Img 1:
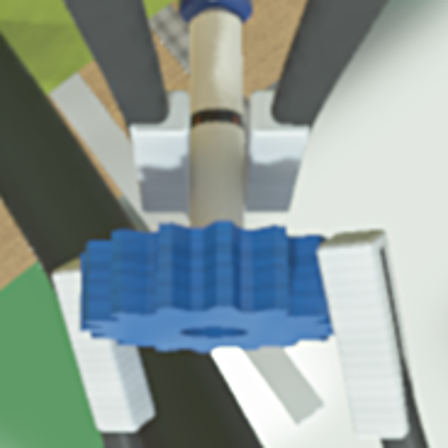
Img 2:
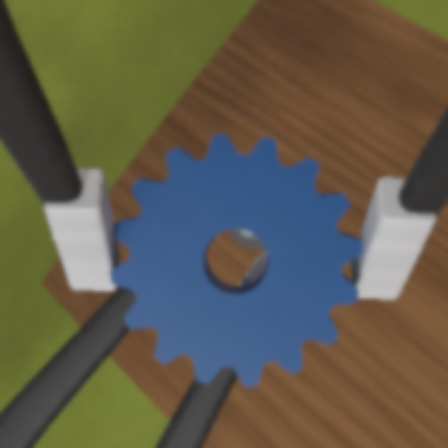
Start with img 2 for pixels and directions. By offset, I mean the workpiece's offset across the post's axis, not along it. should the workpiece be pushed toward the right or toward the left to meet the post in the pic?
toward the right
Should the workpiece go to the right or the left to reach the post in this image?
The right
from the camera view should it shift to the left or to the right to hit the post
to the right
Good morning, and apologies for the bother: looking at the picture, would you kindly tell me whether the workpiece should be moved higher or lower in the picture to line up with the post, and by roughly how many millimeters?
Higher, by 5.1 mm
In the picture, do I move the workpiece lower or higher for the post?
Move it higher in the picture.
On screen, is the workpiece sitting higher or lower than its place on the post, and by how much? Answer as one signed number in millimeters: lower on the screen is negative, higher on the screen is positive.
-5.1 mm
